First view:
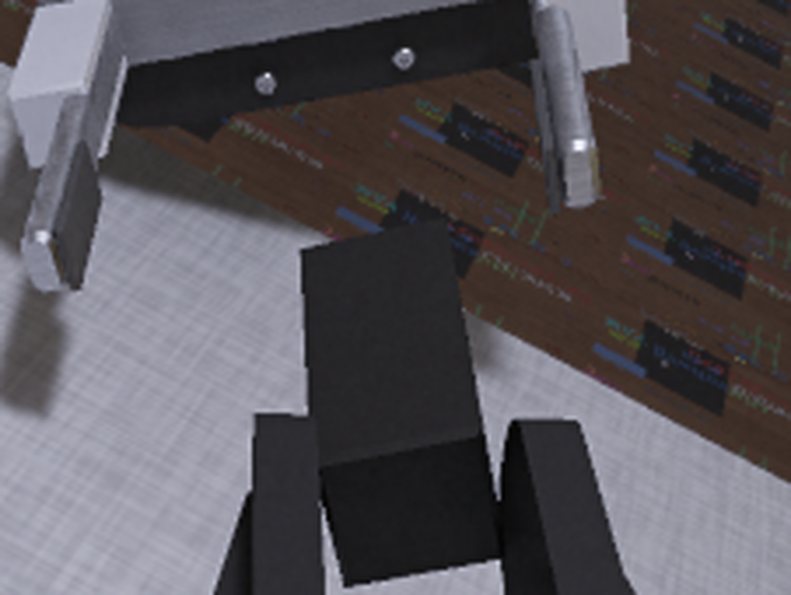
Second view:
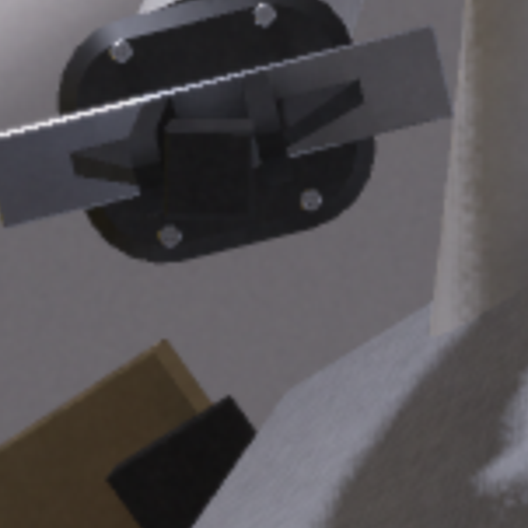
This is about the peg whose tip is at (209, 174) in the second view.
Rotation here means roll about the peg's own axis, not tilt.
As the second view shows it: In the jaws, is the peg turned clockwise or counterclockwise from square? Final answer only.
clockwise

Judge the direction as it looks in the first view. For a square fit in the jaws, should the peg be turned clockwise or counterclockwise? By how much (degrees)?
15 degrees clockwise

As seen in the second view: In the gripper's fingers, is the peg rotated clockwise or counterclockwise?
clockwise
